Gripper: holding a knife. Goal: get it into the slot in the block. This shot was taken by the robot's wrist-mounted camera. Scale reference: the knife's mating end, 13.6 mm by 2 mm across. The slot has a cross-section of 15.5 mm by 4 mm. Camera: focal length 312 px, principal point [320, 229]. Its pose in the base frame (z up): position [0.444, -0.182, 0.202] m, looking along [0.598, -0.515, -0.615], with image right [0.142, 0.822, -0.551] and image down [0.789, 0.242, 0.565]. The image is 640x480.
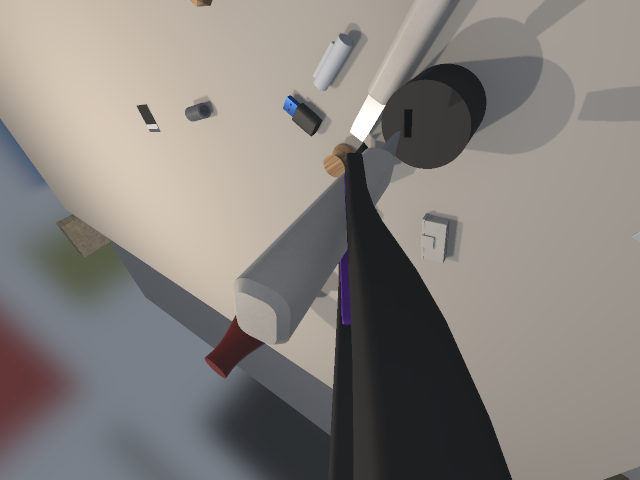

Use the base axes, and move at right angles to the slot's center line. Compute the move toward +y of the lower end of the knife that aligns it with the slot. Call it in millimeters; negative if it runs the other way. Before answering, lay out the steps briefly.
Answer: Move to the right ≈ -4.5 mm, along [0.17, 0.99, 0.00]
Move toward the bottom of the picture ≈ 1.2 mm, along [0.99, -0.17, 0.00]
y: -4.5 × 0.99 + 1.2 × -0.17 = -4.7 mm
Answer: -4.7
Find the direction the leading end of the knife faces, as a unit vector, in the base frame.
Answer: [0.11, -0.16, -0.98]
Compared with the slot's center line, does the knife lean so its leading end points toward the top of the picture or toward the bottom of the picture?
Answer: down
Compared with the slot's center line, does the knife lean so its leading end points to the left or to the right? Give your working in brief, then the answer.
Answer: Leading end at [396, 143]
50 mm back along its center line: [365, 182]
If it were straight, that would be at [346, 192]
The difference has a component of 17.1 px to the right
At about 2.4 px/mm, that's 17.1 / 2.4 = 7.1 mm
Its rear end leans asin(7.1 / 50) = 8° that way, so its leading end points to the left
Answer: left
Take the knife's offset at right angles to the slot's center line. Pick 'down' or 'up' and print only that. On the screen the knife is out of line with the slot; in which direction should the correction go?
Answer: down
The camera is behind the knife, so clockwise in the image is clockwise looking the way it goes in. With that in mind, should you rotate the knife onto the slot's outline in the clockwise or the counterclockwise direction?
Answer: Rotate it in the counterclockwise direction.
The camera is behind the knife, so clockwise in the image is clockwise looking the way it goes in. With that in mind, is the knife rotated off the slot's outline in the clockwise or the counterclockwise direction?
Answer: It's rotated off in the clockwise direction.
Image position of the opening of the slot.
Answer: [408, 124]
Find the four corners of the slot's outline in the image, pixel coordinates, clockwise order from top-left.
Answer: [404, 109], [411, 110], [411, 137], [404, 137]
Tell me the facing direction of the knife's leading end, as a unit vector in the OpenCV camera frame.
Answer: [0.42, -0.51, 0.75]
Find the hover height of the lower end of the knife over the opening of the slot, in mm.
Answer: 26.7
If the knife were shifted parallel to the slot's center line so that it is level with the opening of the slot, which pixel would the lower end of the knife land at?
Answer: [416, 123]
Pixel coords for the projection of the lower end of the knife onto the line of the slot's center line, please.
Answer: [388, 142]
